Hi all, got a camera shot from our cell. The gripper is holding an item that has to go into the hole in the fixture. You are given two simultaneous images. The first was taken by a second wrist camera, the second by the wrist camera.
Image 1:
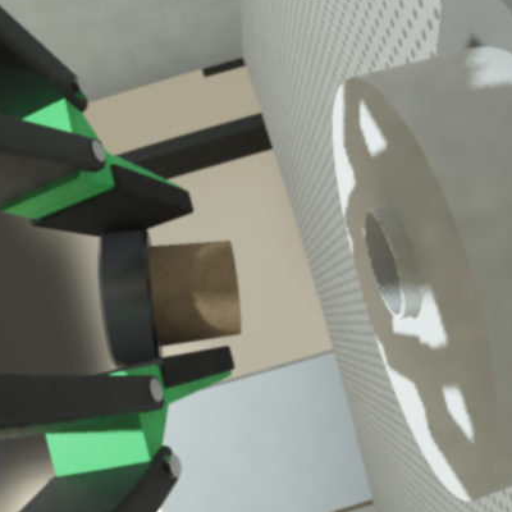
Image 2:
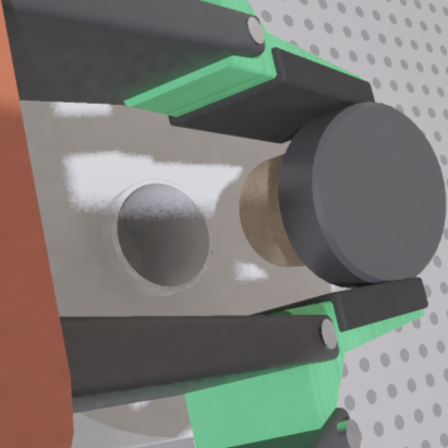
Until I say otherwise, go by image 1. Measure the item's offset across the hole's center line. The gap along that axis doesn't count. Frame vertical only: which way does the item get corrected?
Toward the bottom
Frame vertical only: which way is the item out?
Toward the top
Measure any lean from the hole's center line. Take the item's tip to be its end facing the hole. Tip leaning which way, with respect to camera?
Away from the camera.
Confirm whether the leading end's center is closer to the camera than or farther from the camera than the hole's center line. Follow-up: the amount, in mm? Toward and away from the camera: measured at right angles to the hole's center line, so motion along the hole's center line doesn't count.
farther, 6.3 mm
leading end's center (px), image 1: (234, 287)
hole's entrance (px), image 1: (382, 264)
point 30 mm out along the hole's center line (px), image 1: (273, 297)
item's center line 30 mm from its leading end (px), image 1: (123, 299)
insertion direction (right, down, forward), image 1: [0.96, -0.28, -0.07]
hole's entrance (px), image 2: (165, 234)
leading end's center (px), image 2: (284, 211)
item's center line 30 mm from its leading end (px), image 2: (374, 194)
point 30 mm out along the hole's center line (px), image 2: (236, 200)
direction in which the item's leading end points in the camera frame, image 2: [-0.67, 0.16, 0.72]
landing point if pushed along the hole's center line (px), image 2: (188, 253)
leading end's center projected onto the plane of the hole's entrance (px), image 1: (372, 247)
